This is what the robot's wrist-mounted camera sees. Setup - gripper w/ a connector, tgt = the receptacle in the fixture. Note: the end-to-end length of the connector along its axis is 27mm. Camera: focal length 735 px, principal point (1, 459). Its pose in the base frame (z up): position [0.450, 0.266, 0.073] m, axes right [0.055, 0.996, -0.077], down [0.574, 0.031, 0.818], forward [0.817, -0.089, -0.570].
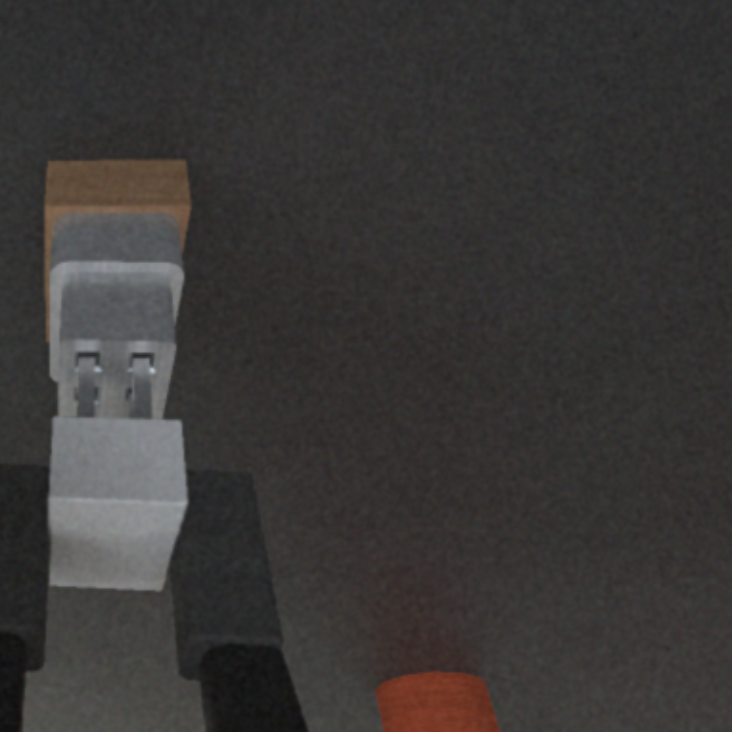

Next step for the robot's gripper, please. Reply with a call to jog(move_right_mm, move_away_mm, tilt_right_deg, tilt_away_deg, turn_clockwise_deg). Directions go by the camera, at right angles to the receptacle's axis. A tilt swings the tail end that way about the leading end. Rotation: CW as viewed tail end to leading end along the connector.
jog(0.3, -0.1, 0, 0, 0)

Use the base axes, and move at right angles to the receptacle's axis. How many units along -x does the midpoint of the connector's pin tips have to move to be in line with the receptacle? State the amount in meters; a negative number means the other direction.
0.0001

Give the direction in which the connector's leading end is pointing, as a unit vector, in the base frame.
[0.00, 0.00, -1.00]

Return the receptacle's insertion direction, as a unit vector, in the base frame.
[0.00, 0.00, -1.00]

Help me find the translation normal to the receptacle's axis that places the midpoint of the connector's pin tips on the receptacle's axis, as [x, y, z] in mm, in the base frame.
[-0.1, 0.3, 0.0]

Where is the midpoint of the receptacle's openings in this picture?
(112, 396)

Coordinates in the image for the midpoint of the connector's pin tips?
(110, 397)

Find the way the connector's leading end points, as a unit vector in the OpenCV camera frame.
[0.08, -0.82, 0.57]

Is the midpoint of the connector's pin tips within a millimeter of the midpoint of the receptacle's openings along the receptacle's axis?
yes

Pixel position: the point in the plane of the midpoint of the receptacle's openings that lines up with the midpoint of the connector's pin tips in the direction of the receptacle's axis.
(110, 397)

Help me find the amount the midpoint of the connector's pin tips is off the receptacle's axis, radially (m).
0.0003
